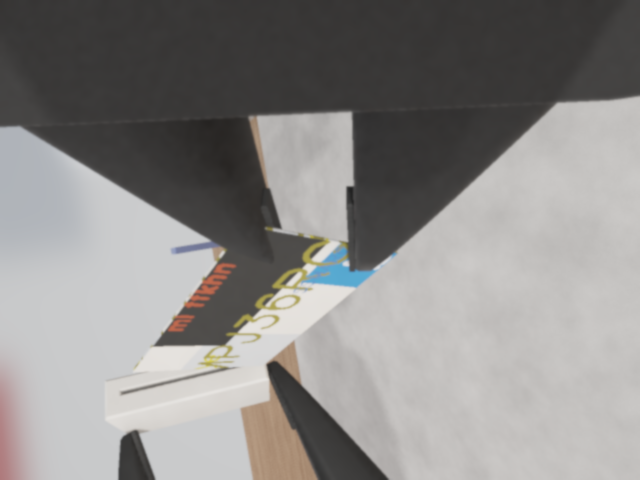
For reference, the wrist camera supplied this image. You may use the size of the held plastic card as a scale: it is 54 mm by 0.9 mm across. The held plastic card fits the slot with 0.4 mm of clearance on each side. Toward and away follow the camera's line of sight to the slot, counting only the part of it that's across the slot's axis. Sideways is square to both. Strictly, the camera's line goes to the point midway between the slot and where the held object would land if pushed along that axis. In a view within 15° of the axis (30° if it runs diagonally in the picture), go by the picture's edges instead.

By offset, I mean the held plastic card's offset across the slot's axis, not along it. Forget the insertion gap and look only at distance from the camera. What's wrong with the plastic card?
Too close to the camera.

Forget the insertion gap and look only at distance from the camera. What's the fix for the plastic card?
Move it away from the camera.

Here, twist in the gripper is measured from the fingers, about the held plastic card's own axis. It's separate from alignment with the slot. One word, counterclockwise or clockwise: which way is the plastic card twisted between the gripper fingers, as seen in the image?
counterclockwise

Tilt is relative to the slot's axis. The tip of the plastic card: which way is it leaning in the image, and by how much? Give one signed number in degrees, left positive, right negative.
30°

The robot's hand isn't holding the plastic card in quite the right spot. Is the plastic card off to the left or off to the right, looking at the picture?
It's off to the right.

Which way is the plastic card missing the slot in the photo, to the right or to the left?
It's missing it to the right.
